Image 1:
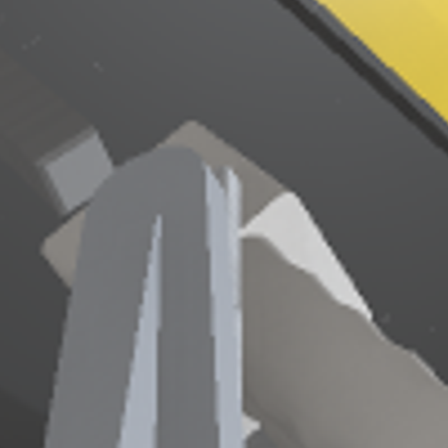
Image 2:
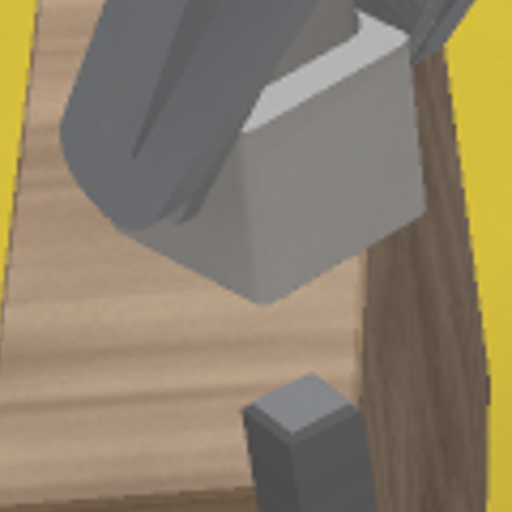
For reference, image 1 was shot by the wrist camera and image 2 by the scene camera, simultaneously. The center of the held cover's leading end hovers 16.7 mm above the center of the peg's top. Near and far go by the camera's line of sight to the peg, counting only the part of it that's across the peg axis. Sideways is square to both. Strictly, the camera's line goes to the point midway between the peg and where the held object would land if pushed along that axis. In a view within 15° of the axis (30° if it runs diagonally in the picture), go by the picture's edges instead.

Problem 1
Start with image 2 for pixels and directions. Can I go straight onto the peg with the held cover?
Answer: No. Twist the held cover 9° clockwise, as seen from its tail end. Then slide it straight on.
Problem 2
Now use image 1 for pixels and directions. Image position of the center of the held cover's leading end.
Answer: (162, 245)
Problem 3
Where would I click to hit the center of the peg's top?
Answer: (80, 173)
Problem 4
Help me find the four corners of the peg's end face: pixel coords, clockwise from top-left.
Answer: (45, 166), (92, 136), (114, 180), (67, 210)
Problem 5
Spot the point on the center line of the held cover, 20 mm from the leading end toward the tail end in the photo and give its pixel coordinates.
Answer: (289, 358)
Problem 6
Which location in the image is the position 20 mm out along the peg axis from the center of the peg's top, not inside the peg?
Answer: (180, 262)
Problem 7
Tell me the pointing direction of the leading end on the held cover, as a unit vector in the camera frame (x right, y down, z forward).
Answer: [-0.49, -0.30, 0.82]
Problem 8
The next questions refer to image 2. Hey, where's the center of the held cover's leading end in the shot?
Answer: (270, 220)
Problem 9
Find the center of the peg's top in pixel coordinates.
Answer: (300, 403)
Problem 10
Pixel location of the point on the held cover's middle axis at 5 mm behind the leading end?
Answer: (263, 163)
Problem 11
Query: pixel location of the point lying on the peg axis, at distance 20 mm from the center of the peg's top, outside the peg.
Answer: (265, 183)
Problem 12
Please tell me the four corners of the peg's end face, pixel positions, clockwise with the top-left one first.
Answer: (251, 402), (309, 373), (349, 403), (291, 433)
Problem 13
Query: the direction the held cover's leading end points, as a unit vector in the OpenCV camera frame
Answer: [-0.03, 0.81, 0.58]
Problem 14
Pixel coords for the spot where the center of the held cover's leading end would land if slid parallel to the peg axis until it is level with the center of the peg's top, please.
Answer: (299, 403)
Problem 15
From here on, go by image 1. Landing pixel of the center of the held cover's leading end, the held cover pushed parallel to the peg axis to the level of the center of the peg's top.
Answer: (80, 173)
